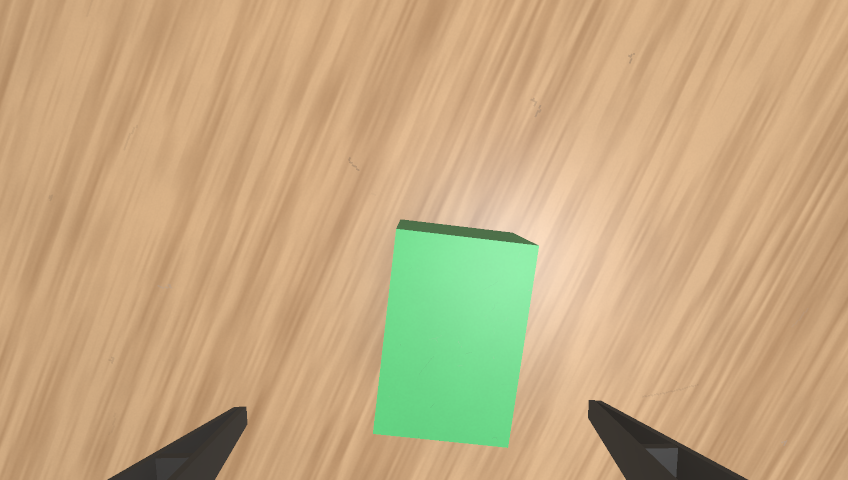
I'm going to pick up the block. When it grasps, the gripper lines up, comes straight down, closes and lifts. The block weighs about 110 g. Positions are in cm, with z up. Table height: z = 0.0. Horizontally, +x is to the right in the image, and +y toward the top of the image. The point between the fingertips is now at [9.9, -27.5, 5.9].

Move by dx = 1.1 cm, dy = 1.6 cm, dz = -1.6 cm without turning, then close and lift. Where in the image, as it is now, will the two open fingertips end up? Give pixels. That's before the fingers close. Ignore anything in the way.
[298, 340] and [604, 335]

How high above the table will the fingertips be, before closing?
4.3 cm

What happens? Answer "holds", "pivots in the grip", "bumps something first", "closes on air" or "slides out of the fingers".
closes on air

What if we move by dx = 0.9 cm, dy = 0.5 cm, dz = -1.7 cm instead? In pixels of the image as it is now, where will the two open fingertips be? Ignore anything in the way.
[294, 373] and [594, 368]

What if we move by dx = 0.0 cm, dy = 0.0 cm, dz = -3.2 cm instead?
[281, 368] and [553, 363]

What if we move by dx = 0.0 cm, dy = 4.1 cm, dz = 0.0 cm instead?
[239, 272] and [595, 268]
